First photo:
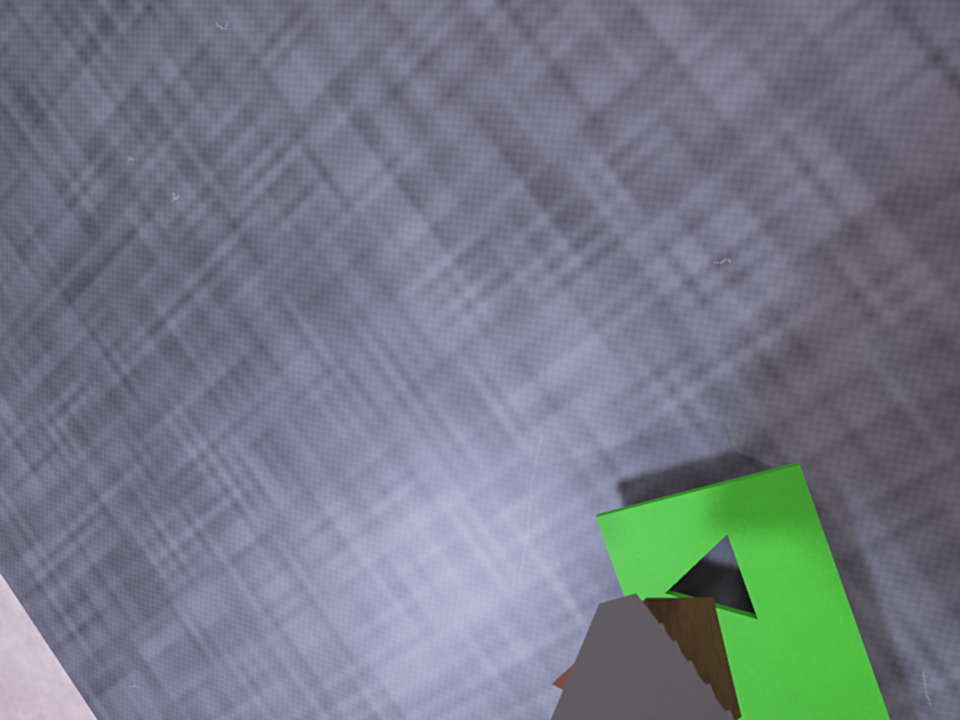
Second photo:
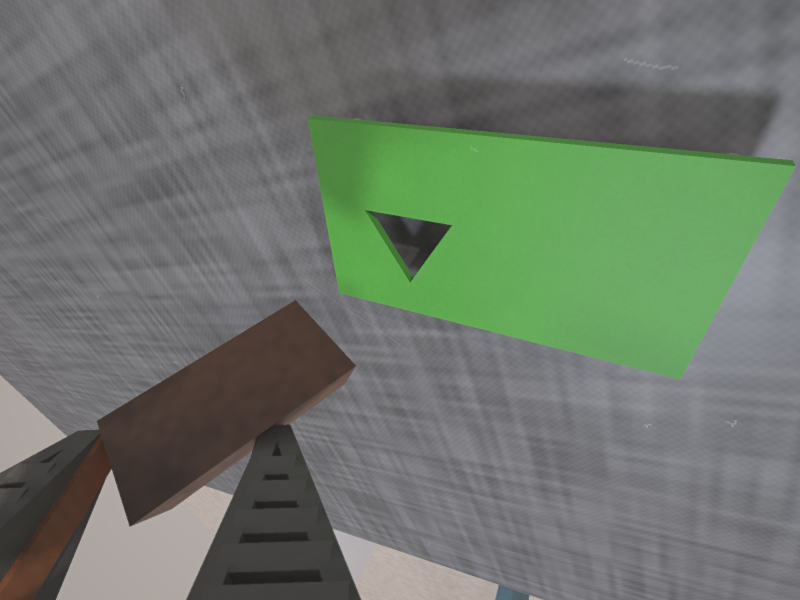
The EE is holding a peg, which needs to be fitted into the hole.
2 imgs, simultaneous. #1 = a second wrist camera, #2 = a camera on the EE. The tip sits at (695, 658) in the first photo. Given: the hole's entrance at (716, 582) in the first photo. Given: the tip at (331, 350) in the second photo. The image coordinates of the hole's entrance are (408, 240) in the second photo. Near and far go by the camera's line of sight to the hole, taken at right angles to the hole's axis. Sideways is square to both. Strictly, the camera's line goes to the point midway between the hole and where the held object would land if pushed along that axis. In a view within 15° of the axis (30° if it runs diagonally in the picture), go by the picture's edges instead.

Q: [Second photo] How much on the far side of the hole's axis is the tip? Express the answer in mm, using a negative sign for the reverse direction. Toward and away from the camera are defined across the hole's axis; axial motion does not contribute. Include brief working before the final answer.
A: The second photo: tip at (331, 350), hole at (408, 240)
The first photo: tip at (695, 658), hole at (716, 582)
Let g be the gap along the axis, d the offset away from the second photo's camera, and s the offset to the right in the second photo
s ≈ 1.1 mm
In the second photo it looks 24.6 mm out along the axis: 0.64 g + 0.77 d - 0.01 s = 24.6
In the first photo it looks -4.4 mm across the axis (right is positive): -0.95 d - 0.3 s = -4.4
Solving: g = 33.3 mm, d = 4.3 mm
Answer: 4.3
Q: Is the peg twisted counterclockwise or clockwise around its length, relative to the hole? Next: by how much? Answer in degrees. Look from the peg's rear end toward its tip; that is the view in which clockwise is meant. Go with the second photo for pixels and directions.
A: 1° clockwise
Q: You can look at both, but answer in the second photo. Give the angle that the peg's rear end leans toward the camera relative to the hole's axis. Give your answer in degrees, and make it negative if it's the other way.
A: -23
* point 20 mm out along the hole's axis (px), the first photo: (718, 625)
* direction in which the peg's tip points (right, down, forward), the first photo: [0.54, 0.27, 0.80]
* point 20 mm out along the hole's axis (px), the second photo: (368, 291)
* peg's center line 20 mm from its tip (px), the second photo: (233, 416)
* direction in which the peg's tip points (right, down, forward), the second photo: [0.78, -0.52, 0.36]
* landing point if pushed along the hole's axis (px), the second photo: (403, 254)
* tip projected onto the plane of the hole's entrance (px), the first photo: (696, 580)
